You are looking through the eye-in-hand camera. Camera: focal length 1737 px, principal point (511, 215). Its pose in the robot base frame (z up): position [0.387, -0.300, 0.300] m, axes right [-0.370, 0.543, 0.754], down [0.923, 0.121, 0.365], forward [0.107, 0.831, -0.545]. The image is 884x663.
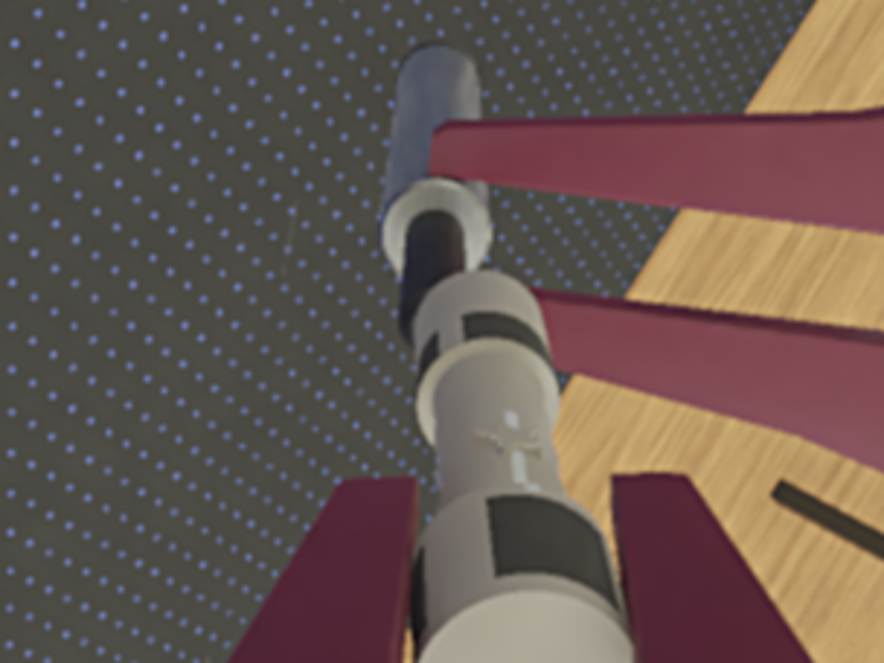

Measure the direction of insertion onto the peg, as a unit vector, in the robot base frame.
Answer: [-0.14, 0.74, -0.65]

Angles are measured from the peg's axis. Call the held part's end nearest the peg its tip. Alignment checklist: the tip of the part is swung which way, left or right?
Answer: left

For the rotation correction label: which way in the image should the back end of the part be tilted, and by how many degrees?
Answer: Left, 2°

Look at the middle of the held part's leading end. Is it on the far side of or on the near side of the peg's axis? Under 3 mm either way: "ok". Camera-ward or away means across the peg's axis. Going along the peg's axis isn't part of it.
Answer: ok

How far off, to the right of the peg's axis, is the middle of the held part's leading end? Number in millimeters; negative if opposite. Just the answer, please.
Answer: +4.9

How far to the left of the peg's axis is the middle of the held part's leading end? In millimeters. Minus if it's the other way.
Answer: -4.9

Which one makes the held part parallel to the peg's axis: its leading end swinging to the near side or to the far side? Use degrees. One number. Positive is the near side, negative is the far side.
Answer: -2

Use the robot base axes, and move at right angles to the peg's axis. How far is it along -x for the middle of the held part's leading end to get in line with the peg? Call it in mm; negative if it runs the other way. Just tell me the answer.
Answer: -1.8
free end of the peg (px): (433, 326)
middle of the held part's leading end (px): (478, 329)
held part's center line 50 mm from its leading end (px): (509, 556)
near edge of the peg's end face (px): (432, 305)
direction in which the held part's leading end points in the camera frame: [-0.07, -0.30, 0.95]

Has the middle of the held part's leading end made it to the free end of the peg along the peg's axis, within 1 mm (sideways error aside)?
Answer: yes
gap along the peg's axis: 0.9 mm
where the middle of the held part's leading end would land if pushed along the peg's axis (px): (478, 326)
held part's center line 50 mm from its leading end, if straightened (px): (489, 541)
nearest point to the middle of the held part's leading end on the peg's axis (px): (432, 329)
